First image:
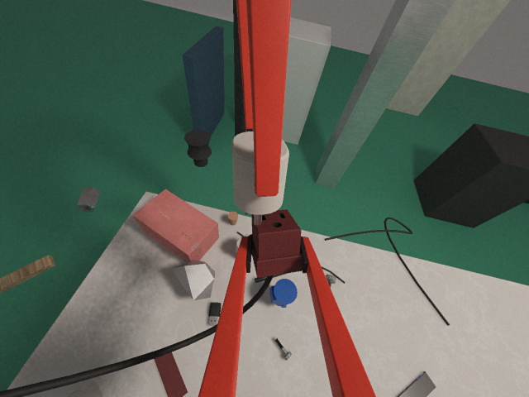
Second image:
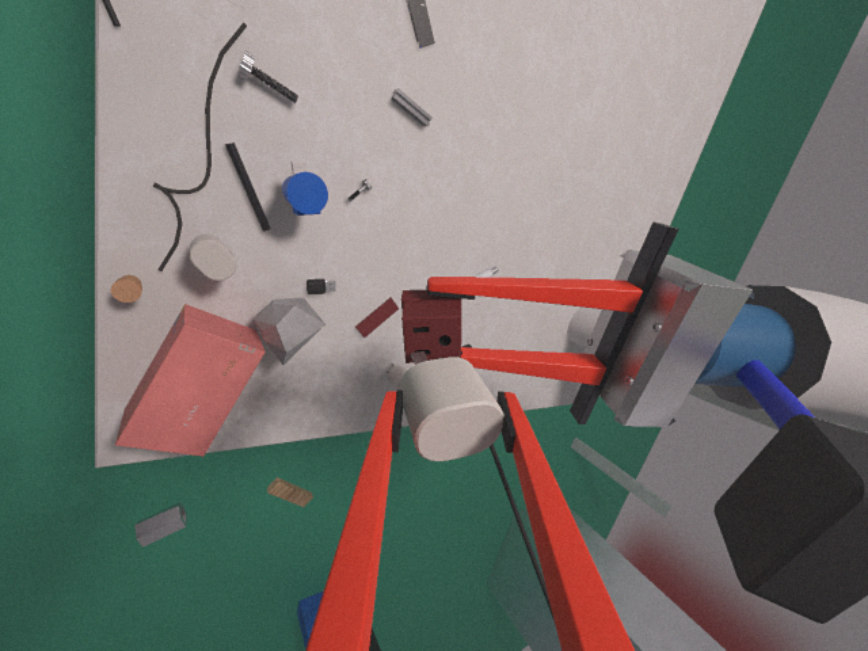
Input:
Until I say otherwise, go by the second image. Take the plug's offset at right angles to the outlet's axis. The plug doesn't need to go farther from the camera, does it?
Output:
No, it doesn't.

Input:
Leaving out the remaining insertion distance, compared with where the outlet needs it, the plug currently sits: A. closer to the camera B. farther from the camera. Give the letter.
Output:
B

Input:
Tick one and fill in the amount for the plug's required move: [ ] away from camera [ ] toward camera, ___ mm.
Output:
Toward camera, 10.9 mm

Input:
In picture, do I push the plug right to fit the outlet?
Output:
Yes

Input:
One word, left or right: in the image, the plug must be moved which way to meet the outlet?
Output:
right

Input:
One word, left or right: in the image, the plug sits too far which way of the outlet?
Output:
left

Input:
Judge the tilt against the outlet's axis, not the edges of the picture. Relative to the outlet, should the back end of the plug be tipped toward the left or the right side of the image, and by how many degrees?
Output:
Toward the left side, 16 degrees
